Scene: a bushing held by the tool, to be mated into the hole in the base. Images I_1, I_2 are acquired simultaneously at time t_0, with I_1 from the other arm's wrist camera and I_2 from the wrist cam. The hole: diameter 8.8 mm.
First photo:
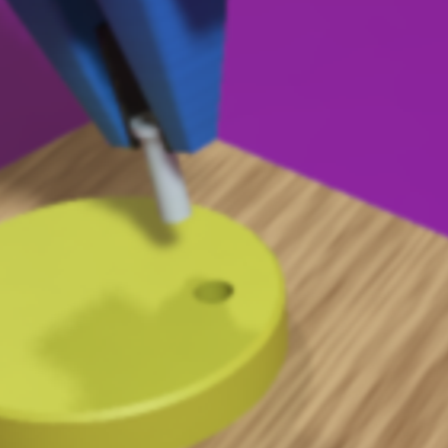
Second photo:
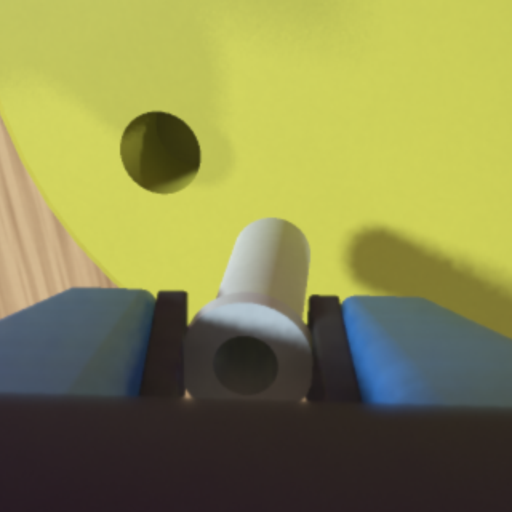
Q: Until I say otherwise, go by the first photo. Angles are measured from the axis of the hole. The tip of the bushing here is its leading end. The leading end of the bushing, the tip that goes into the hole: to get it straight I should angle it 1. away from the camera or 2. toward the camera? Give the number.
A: 1
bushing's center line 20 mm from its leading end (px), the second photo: (250, 345)
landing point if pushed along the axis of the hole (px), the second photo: (296, 214)

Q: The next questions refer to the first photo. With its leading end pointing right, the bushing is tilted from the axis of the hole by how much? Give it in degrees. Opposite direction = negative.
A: 6

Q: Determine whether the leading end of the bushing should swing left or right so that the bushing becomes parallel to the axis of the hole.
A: left
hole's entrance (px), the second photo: (160, 153)
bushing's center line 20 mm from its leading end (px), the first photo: (155, 133)

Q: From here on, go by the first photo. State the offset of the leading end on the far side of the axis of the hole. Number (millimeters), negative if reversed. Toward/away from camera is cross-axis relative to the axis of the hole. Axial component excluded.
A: 14

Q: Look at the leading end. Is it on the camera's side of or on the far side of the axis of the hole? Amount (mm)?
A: far side, 14 mm
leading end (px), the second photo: (272, 254)
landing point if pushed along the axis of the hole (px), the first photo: (180, 259)
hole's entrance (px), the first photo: (213, 291)
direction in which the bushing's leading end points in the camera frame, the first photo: [0.21, 0.87, 0.45]
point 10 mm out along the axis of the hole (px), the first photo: (209, 253)
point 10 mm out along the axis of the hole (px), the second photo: (126, 180)
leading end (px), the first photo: (175, 214)
